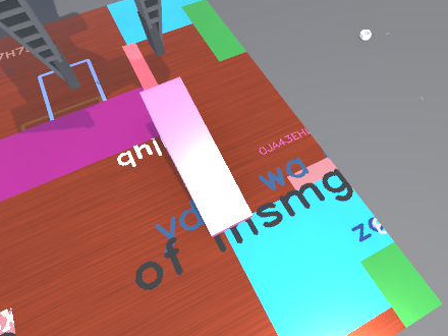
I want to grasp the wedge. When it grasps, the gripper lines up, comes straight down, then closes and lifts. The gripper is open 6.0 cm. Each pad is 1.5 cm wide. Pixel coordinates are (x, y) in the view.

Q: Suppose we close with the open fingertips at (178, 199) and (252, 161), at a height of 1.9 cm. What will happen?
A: The fingers miss it, and close on air.
